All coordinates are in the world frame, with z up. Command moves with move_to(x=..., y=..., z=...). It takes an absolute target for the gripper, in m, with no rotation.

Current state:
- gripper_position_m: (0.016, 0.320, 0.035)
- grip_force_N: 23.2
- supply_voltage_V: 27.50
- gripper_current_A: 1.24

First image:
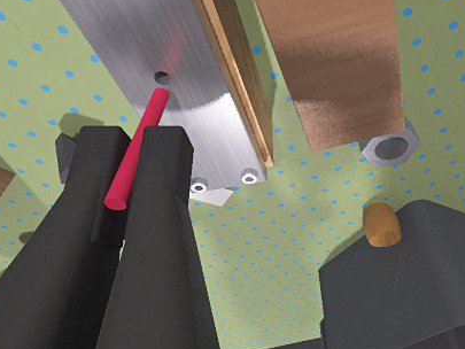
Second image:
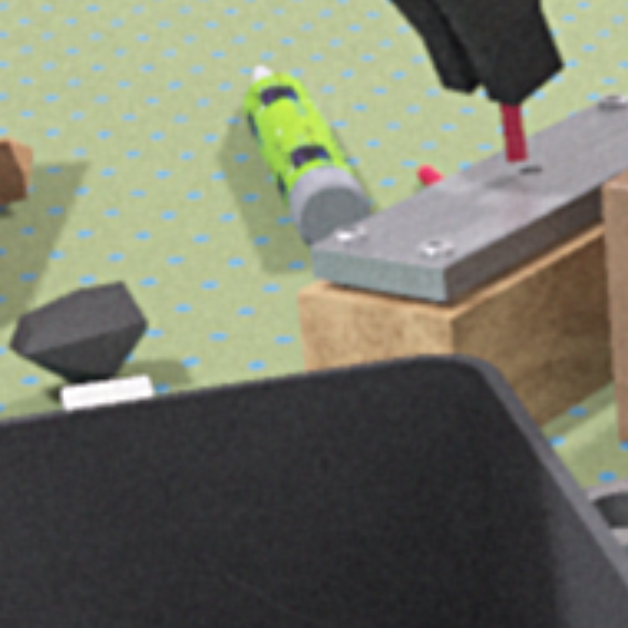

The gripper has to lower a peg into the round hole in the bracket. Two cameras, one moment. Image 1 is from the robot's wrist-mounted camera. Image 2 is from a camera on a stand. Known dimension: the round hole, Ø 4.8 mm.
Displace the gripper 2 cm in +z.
move_to(x=0.016, y=0.320, z=0.055)

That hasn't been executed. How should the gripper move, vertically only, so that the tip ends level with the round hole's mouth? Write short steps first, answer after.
Now at (0.016, 0.320, 0.035)
Move by (0.000, 0.000, -0.003)
x: 0.016 + 0.000 = 0.016
y: 0.320 + 0.000 = 0.320
z: 0.035 - 0.003 = 0.032
Final answer: move_to(x=0.016, y=0.320, z=0.032)
